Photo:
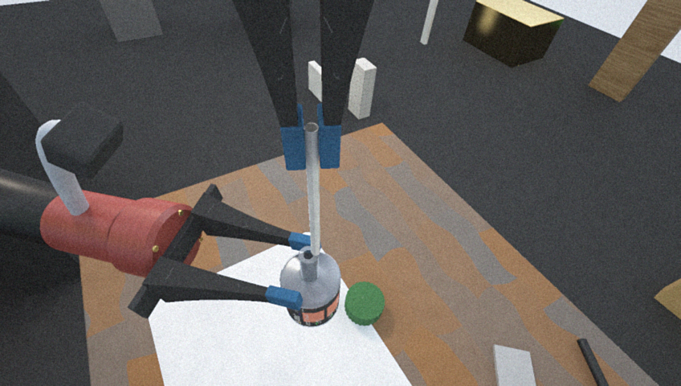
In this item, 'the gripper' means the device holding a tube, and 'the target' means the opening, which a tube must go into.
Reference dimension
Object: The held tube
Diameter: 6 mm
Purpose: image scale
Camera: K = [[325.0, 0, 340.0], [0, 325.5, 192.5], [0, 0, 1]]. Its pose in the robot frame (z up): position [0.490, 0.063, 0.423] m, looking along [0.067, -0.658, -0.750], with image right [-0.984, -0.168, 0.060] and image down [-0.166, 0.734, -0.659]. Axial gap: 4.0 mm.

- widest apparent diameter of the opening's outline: 10 px
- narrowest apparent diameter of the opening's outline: 9 px
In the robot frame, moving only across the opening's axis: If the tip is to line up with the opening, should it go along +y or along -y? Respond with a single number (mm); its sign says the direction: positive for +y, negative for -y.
+1.2
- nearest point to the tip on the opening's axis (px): (308, 251)
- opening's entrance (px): (308, 254)
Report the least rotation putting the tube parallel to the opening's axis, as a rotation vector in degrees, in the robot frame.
[1, 1, 0]
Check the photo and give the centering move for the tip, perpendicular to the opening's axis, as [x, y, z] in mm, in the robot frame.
[5.0, 1.2, -0.2]
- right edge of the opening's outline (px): (313, 254)
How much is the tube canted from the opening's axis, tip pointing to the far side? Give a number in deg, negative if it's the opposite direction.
+1
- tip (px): (315, 251)
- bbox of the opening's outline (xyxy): [303, 250, 313, 259]
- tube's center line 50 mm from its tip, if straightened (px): (313, 208)
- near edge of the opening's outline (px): (308, 259)
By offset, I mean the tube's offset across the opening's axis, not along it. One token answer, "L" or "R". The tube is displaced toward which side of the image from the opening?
R
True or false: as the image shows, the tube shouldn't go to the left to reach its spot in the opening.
False
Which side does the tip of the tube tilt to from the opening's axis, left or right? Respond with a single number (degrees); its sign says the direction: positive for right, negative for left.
0
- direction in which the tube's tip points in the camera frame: [-0.04, 0.60, 0.80]
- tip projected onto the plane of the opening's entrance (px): (315, 254)
